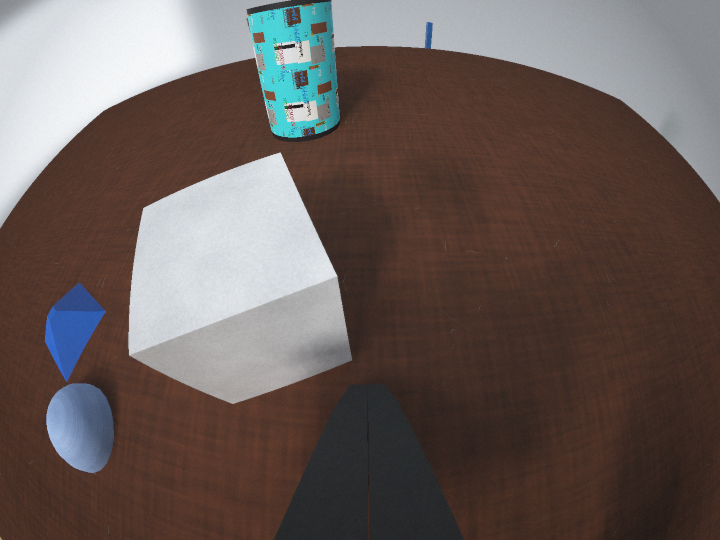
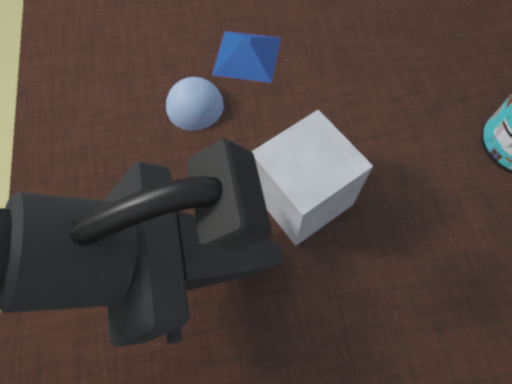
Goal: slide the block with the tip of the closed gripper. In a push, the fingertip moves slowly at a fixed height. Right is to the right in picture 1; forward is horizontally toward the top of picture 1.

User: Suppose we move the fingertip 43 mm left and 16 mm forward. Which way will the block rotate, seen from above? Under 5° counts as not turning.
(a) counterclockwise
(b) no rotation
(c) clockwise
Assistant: c

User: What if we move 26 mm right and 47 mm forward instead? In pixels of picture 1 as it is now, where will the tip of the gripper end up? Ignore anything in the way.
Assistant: (421, 290)
